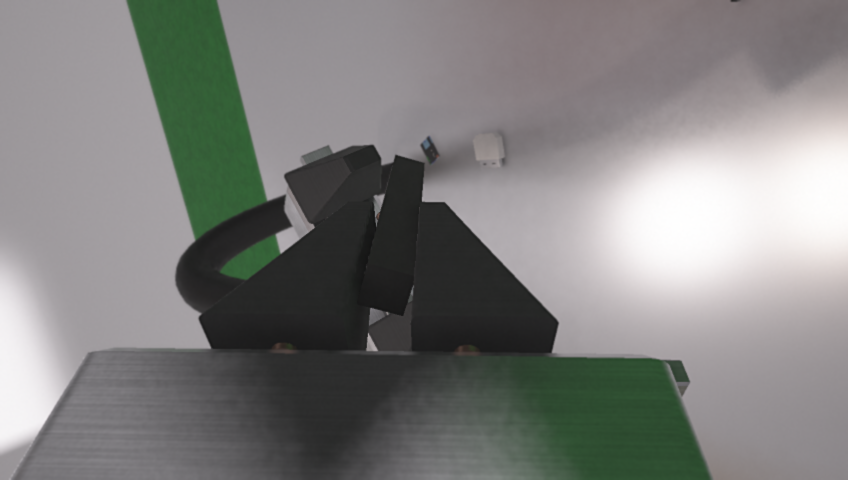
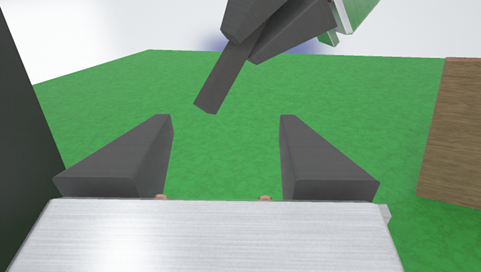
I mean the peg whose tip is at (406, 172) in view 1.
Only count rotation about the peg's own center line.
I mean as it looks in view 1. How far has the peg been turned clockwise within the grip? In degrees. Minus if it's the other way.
16
